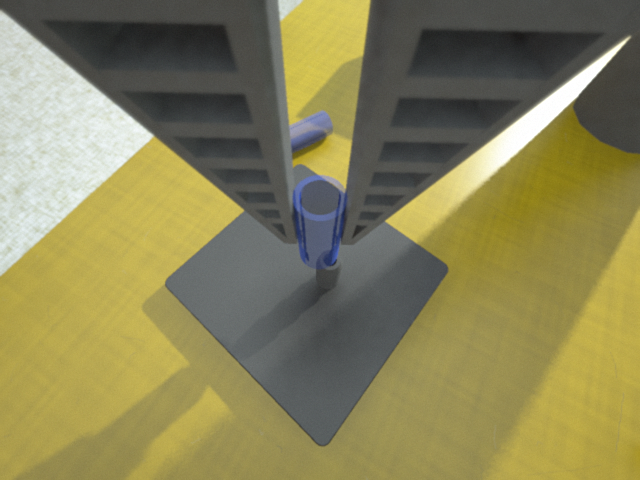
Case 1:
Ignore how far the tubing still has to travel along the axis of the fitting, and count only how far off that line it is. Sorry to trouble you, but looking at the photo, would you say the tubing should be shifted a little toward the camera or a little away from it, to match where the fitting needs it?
toward
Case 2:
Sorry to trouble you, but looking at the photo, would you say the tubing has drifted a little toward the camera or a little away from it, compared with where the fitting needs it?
away
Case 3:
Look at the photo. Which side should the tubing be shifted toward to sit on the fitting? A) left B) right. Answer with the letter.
B
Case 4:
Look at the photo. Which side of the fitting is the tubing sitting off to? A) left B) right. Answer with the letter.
A
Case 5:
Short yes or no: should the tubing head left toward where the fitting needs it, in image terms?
No
